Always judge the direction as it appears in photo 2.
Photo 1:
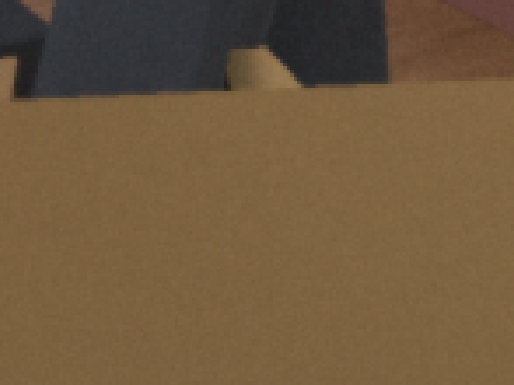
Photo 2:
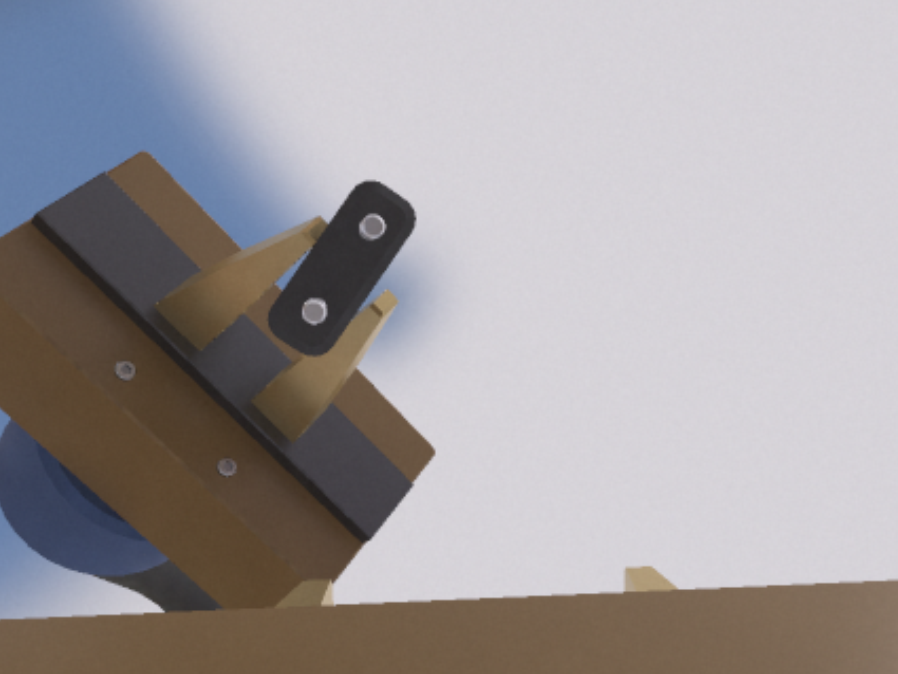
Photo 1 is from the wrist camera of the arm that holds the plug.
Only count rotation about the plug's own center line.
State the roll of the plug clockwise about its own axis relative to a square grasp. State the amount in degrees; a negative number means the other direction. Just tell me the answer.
-13
